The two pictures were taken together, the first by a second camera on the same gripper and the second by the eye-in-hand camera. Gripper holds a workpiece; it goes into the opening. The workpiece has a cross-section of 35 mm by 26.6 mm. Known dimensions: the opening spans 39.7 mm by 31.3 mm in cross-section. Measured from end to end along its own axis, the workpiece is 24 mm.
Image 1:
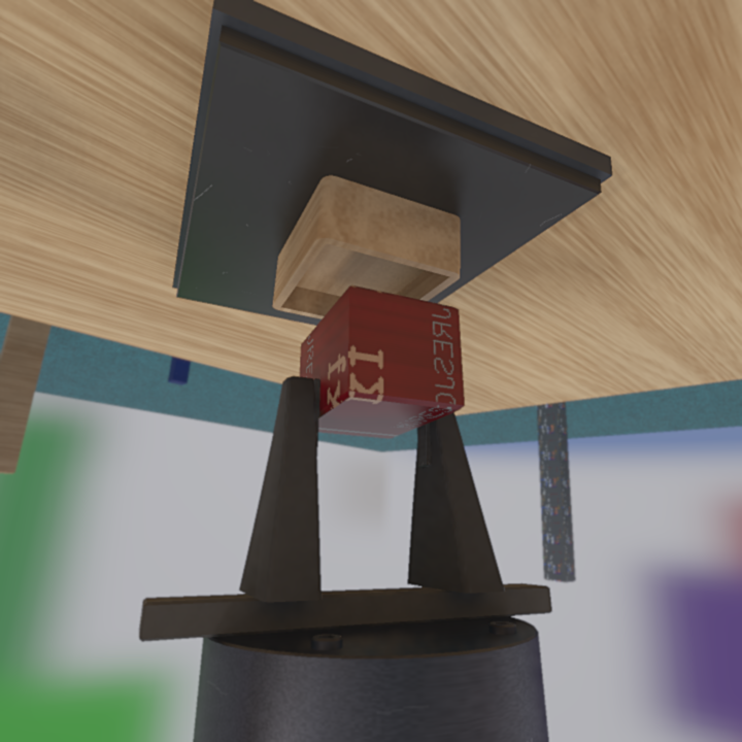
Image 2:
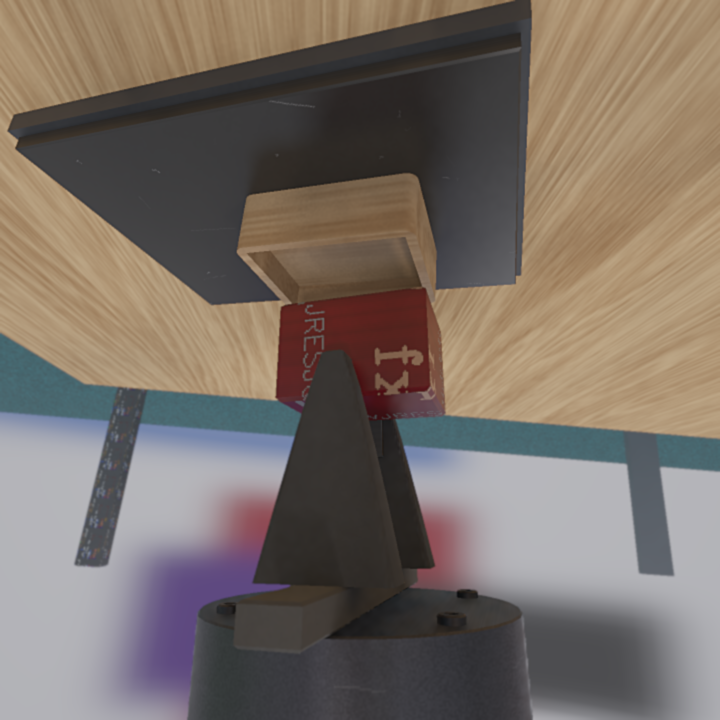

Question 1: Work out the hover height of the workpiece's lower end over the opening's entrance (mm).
10.6
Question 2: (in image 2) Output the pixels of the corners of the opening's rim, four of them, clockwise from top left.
[246, 253], [405, 236], [427, 300], [296, 308]
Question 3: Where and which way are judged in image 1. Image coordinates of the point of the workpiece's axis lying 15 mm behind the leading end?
[373, 382]
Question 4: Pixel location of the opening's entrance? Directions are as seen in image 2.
[342, 278]
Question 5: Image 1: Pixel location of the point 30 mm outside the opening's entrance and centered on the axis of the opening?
[350, 405]
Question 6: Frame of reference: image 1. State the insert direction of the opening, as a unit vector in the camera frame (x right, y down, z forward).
[0.05, -0.96, 0.28]
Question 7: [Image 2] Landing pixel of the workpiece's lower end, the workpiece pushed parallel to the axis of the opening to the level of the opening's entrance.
[368, 280]
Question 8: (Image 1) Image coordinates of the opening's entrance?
[358, 293]
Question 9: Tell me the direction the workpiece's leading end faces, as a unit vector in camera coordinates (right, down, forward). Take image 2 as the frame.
[0.00, -0.95, 0.33]
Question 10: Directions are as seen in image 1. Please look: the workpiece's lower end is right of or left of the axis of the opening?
Right
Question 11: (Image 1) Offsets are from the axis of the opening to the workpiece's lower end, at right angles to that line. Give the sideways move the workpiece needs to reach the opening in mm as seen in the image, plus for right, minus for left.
-4.4 mm
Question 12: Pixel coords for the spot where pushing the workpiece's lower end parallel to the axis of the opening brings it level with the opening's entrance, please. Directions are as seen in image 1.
[375, 285]
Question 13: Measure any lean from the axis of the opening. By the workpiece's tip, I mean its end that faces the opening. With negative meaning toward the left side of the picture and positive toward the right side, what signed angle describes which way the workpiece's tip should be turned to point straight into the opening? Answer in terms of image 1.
+3°
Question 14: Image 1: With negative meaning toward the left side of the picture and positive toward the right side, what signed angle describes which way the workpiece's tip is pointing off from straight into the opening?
-3°
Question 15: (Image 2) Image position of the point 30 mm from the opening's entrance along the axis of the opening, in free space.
[332, 387]
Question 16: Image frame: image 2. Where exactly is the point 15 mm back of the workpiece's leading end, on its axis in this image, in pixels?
[365, 372]
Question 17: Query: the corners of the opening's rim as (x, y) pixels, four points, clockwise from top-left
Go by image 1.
[326, 243], [450, 276], [380, 328], [280, 307]
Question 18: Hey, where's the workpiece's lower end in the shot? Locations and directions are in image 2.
[365, 316]
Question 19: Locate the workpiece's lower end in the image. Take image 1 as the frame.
[373, 324]
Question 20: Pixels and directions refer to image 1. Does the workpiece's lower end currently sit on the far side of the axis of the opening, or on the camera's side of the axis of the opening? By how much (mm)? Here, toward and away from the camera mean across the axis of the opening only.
5.2 mm to the camera's side
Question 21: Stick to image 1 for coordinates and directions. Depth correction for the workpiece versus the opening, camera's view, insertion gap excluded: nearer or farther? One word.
farther
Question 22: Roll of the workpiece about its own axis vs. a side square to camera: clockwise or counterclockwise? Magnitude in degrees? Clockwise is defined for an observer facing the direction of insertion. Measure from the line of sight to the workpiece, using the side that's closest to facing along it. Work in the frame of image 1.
24° clockwise
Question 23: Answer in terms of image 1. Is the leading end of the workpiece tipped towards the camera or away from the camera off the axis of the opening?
Away
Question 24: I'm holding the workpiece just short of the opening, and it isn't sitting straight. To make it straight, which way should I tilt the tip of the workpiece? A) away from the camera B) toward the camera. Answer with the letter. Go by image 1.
B
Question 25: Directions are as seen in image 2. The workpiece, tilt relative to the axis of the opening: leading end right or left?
Left
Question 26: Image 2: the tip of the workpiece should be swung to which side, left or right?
right
